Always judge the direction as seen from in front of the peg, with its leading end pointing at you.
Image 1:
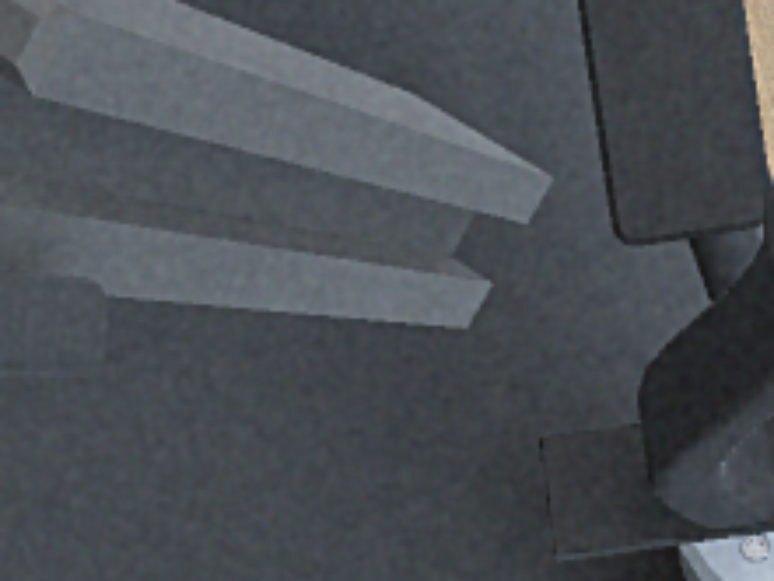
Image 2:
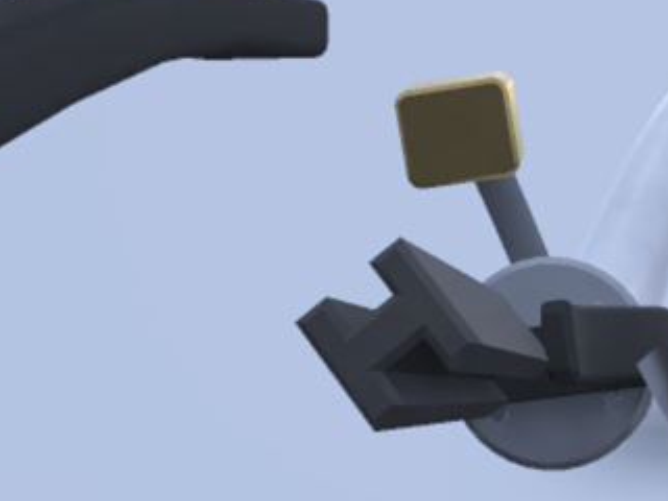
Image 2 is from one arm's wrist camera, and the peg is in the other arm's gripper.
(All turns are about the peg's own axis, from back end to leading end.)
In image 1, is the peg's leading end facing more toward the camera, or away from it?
away
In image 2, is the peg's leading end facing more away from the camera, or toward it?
toward
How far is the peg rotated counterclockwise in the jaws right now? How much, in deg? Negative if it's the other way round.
+31
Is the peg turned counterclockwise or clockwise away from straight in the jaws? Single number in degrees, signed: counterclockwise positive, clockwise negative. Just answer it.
+31
